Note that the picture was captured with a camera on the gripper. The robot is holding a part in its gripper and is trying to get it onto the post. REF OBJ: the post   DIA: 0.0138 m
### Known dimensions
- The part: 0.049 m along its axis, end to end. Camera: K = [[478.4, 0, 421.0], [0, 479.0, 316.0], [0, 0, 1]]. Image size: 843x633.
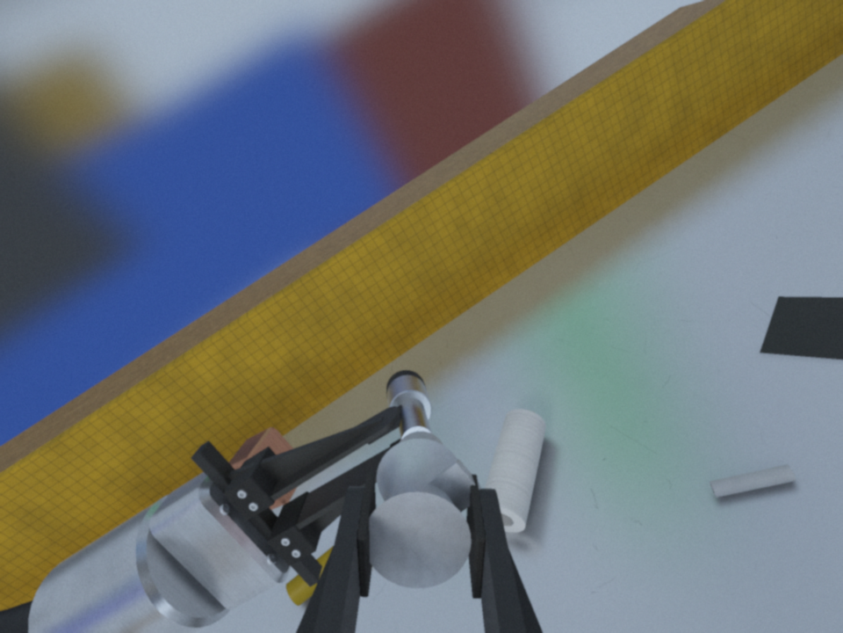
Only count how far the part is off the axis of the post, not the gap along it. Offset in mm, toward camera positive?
8.0 mm

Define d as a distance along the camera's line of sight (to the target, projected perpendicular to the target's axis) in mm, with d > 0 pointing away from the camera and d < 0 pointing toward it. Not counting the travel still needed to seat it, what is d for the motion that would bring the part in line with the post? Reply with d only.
8.0
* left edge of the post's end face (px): [401, 445]
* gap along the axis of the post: 26.1 mm
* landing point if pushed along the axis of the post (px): [414, 424]
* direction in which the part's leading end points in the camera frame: [0.02, -0.19, 0.98]
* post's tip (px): [417, 441]
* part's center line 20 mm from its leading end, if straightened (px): [427, 483]

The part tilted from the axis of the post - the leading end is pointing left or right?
right

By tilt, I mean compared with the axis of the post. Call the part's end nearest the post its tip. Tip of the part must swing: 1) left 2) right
1
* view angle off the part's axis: 27 deg

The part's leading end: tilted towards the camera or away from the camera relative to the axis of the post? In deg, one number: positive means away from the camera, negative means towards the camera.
2

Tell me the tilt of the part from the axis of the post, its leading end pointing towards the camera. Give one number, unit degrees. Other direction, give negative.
-2
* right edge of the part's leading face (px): [444, 449]
